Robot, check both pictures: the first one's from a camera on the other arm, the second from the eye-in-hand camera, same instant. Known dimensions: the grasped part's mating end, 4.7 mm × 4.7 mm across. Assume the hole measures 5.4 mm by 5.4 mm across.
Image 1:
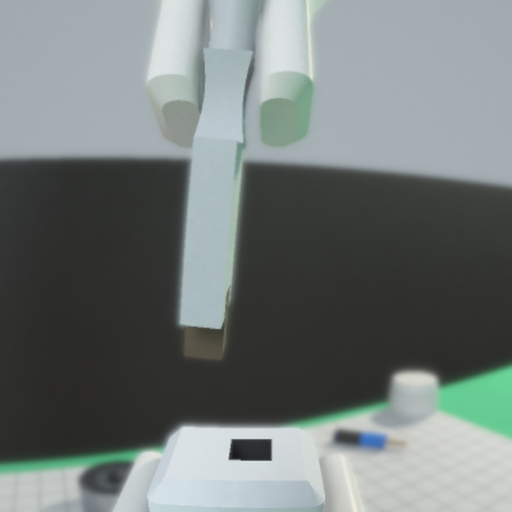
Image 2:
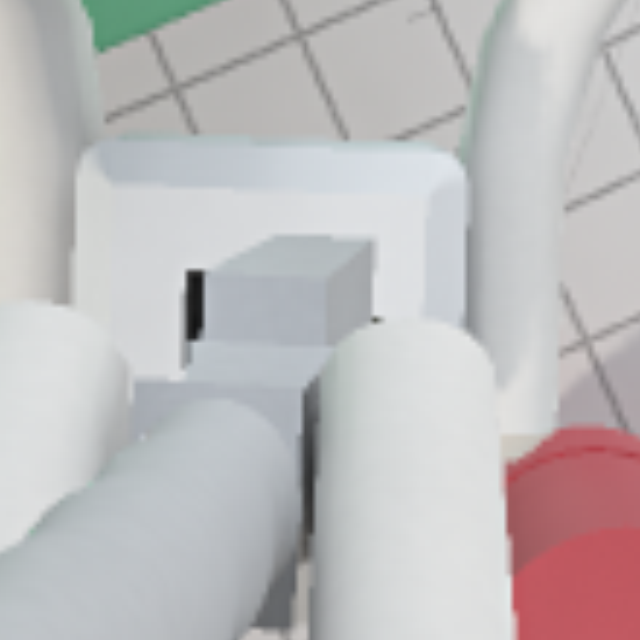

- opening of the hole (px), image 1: [250, 449]
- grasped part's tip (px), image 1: [204, 352]
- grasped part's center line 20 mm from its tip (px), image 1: [217, 192]
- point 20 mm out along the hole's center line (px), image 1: [248, 308]
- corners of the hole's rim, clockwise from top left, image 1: [232, 439], [270, 439], [270, 460], [229, 459]
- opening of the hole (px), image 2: [234, 322]
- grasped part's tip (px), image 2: [333, 362]
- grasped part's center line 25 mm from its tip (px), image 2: [262, 448]
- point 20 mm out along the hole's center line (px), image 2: [211, 373]
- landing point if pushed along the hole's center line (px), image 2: [335, 327]
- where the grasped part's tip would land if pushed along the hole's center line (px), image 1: [209, 448]

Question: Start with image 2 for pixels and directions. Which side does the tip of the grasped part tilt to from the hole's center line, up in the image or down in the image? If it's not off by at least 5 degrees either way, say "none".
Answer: none

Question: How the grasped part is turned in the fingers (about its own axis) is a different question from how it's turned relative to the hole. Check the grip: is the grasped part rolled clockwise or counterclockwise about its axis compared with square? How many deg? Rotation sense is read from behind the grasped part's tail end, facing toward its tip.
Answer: 0 degrees

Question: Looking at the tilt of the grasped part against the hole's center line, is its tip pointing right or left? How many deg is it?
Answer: 6 degrees right

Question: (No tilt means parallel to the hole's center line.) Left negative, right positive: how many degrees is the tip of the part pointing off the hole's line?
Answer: 6°
